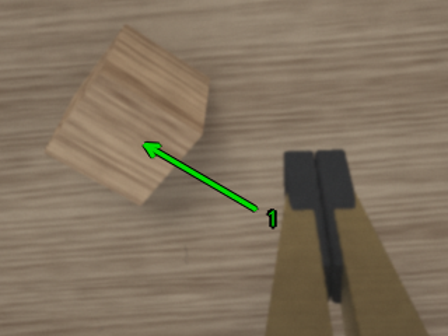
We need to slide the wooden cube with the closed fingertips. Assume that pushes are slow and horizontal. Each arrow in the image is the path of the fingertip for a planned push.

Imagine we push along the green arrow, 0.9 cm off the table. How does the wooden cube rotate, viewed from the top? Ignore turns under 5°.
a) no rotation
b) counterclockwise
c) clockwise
c
